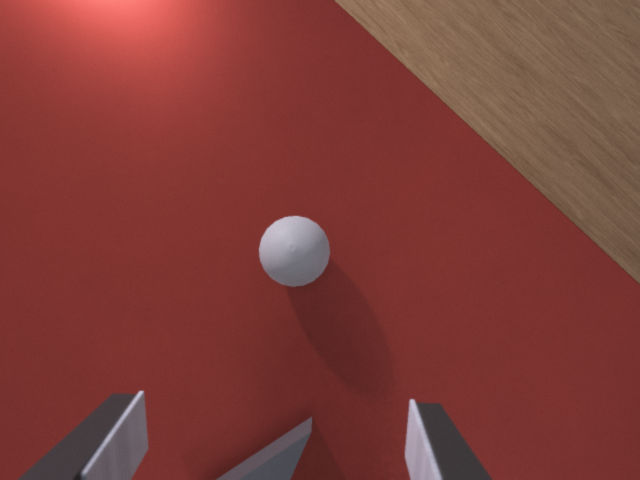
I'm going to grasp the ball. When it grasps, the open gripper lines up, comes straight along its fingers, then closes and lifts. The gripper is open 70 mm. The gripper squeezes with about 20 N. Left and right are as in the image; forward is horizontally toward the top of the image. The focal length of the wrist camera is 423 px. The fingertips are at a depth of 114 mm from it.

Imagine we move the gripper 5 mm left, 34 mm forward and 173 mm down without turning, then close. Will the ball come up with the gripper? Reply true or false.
false

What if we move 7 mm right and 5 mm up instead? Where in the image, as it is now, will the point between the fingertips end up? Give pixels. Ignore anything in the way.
(303, 429)

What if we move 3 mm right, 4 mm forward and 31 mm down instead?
(293, 382)

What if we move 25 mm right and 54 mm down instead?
(354, 379)
